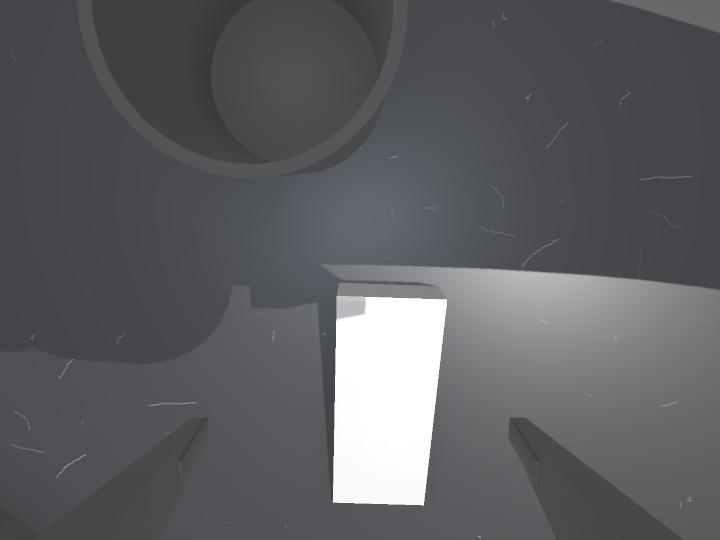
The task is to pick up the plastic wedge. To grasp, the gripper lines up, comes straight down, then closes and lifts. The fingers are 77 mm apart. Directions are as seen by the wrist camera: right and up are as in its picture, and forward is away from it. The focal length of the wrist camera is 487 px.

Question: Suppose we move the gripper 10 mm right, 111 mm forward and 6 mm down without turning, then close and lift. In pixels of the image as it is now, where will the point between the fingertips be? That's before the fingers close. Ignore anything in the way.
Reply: (380, 365)

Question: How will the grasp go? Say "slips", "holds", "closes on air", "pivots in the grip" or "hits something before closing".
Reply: holds

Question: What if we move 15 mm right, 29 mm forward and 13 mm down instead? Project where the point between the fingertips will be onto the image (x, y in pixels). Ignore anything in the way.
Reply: (404, 439)

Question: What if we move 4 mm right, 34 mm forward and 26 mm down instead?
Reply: (371, 471)
